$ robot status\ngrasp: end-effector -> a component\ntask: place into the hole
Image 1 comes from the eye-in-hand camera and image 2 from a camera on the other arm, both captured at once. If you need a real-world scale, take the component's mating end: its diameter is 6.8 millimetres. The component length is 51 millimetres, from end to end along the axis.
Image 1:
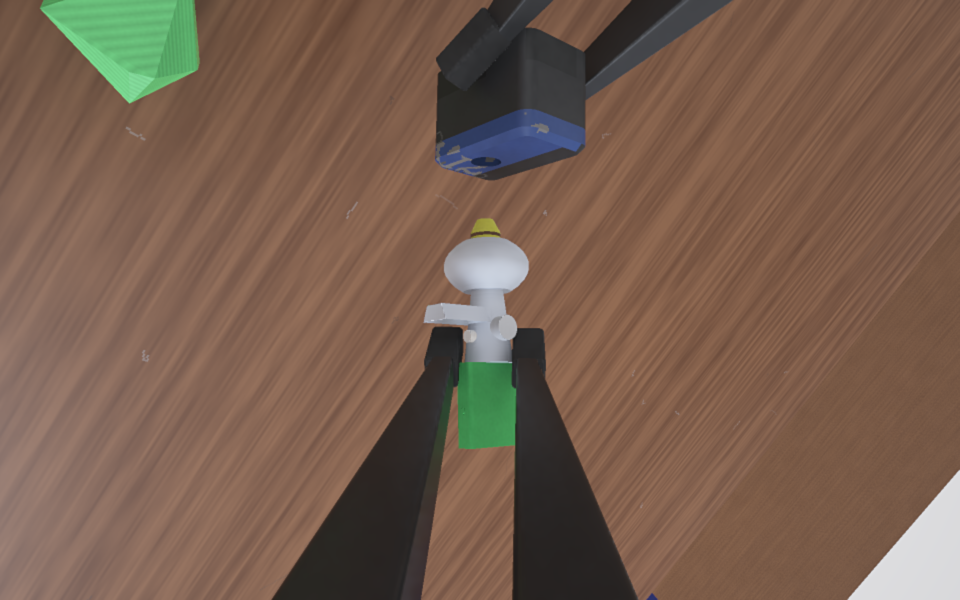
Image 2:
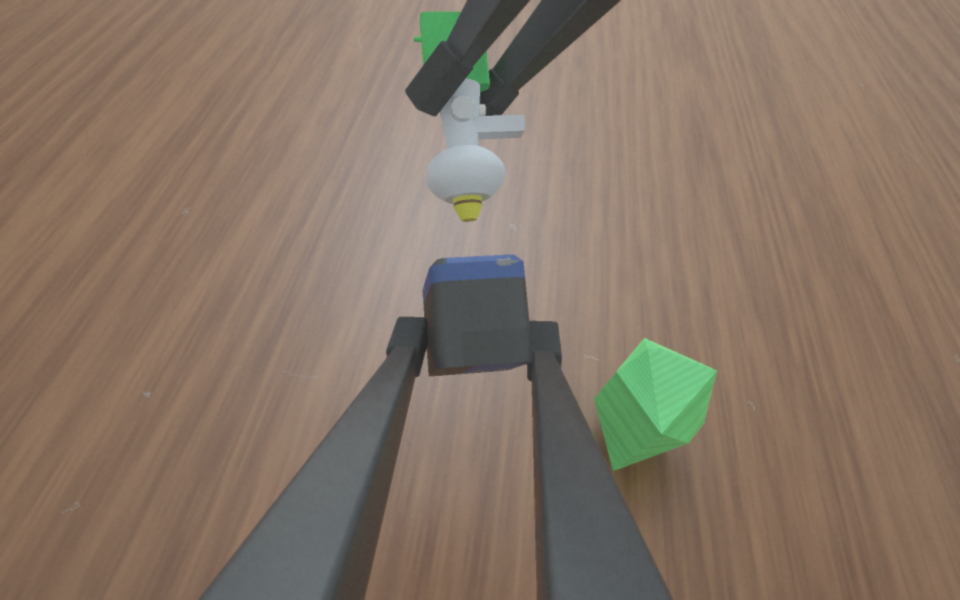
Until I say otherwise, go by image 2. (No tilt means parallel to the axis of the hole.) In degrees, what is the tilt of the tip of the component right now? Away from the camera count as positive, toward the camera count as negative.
+3°
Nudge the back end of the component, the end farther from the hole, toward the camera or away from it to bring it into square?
Away from it
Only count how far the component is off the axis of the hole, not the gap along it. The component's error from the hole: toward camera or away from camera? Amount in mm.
Away from camera, 0.8 mm.
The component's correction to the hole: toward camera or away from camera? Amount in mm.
Toward camera, 0.8 mm.
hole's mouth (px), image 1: (485, 161)
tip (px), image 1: (485, 220)
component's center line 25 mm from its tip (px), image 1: (488, 328)
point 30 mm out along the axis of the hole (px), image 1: (483, 291)
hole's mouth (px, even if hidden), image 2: (478, 273)
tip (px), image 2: (469, 220)
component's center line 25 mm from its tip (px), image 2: (460, 119)
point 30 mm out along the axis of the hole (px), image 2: (467, 152)
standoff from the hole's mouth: 13.4 mm
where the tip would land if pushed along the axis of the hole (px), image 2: (473, 274)
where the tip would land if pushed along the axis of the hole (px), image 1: (486, 163)
